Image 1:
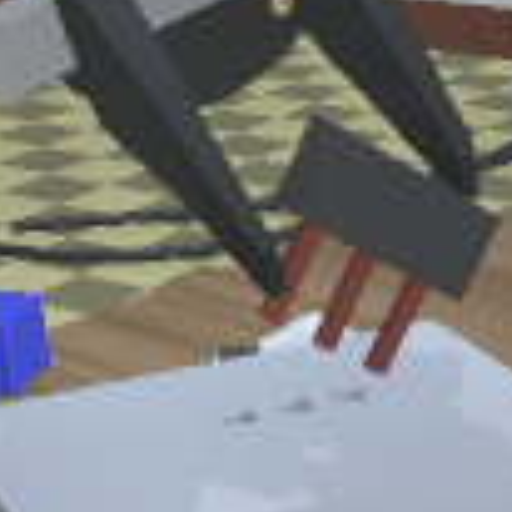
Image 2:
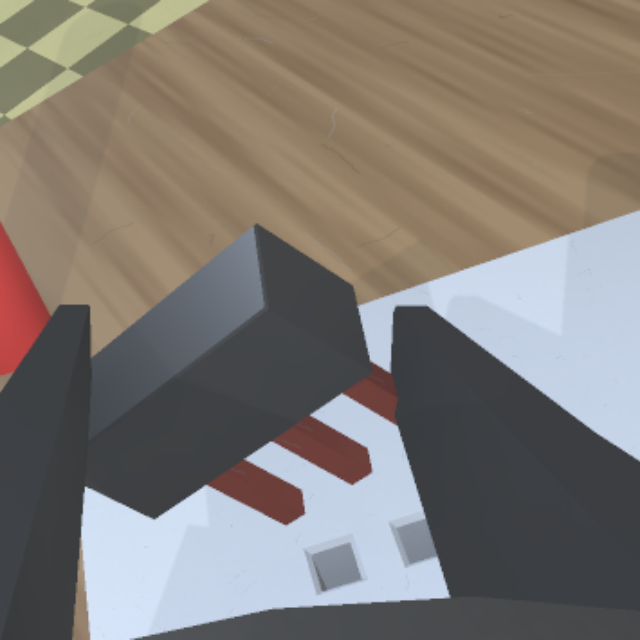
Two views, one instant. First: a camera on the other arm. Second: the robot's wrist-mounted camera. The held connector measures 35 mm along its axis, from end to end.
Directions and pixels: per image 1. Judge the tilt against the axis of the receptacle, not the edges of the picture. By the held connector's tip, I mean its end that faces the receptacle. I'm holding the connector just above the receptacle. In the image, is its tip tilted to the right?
No
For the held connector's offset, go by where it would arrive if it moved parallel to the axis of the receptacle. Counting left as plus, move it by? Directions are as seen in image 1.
6 mm
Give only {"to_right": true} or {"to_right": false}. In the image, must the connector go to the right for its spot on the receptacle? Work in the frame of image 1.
{"to_right": false}
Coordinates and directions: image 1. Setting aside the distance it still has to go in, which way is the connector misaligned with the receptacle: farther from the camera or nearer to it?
Nearer
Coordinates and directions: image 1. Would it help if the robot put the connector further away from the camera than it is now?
Yes
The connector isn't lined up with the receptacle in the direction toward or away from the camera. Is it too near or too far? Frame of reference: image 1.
Too near
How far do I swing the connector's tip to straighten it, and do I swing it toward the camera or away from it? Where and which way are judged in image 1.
11.6°, away from the camera
